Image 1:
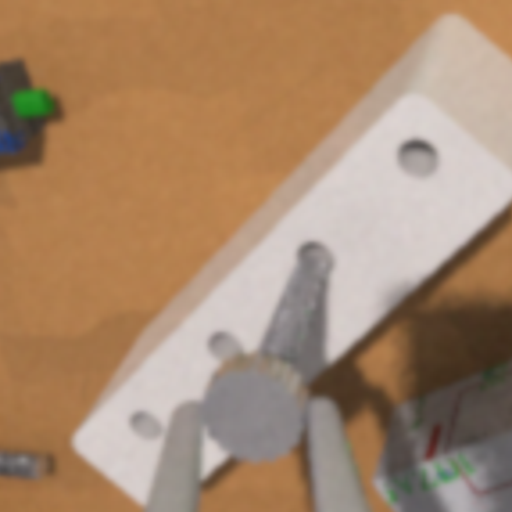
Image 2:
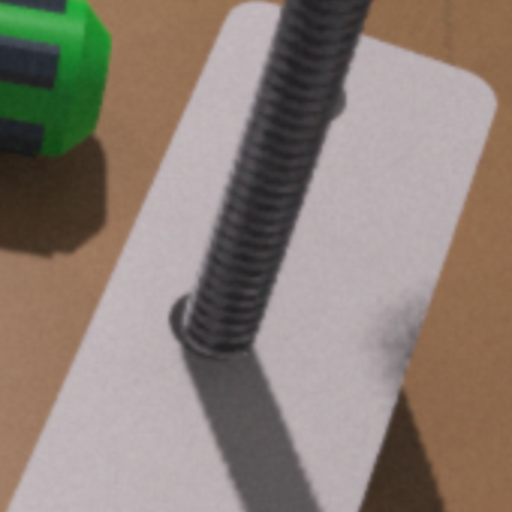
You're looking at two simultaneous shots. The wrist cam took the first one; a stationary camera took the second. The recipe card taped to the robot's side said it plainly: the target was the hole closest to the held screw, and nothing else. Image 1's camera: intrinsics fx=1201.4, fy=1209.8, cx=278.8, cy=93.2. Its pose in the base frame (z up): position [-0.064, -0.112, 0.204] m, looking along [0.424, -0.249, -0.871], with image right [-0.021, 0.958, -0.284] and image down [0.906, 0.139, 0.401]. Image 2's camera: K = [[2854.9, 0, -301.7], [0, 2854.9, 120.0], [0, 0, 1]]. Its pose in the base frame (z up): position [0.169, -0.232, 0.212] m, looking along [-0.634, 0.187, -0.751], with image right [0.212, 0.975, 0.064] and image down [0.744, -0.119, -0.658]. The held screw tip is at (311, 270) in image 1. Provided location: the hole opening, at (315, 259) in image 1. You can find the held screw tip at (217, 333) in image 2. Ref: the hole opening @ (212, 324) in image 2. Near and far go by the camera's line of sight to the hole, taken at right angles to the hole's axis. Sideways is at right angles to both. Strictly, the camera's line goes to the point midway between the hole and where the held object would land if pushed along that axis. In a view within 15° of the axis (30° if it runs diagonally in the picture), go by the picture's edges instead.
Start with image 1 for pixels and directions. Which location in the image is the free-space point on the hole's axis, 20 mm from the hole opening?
(282, 327)

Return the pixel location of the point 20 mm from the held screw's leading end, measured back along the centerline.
(288, 327)

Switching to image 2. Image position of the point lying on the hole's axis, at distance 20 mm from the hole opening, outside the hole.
(266, 159)

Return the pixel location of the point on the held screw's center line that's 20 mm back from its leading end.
(281, 142)

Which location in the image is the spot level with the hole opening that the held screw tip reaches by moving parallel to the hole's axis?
(214, 341)

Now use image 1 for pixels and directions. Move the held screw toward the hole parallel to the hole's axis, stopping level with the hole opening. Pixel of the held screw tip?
(313, 267)

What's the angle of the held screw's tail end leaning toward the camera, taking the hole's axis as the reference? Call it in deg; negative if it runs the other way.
8

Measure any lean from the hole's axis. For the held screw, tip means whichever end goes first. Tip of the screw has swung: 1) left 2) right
1

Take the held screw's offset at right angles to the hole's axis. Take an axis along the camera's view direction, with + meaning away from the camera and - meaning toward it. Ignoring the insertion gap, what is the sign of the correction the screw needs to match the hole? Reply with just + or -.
-

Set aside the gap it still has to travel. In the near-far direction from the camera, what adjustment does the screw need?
Move it nearer the camera.

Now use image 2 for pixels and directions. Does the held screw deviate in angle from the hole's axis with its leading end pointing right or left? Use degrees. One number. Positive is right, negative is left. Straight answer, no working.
0

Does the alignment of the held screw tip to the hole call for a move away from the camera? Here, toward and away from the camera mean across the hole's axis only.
Yes
